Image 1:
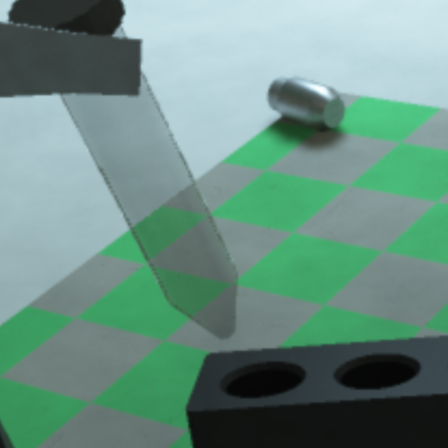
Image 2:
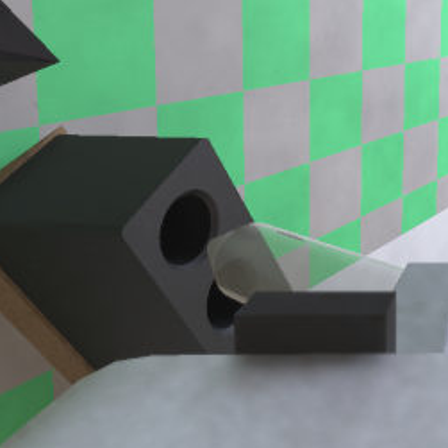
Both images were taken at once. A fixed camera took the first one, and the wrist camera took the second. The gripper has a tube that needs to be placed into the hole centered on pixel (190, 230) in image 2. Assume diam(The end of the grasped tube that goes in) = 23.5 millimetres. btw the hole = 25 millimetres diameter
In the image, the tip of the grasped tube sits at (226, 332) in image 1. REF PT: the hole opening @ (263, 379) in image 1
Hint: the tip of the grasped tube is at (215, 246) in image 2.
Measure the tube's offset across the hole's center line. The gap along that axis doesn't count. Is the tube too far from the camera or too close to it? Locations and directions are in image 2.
Too close to the camera, by 13.2 mm.

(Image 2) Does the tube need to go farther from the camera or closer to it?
Farther from the camera, by 13.2 mm.

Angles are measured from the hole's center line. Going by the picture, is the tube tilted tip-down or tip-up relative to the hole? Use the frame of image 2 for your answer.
tip-up

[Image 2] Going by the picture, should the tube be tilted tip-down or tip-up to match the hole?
tip-down

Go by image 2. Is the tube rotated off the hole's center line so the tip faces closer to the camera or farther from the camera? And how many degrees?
20.1° farther

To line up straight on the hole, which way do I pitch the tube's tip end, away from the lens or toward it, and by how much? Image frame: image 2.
Toward the lens, 20.1°

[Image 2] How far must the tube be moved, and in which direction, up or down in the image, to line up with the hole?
5.0 mm up

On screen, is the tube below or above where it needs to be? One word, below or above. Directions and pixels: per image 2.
below
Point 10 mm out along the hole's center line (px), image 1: (258, 351)
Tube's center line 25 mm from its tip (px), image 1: (196, 274)
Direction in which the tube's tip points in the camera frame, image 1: [0.27, 0.65, 0.71]
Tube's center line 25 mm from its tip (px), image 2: (257, 263)
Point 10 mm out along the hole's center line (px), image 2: (214, 231)
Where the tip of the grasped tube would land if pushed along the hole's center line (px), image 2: (160, 242)
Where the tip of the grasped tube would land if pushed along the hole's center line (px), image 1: (236, 396)
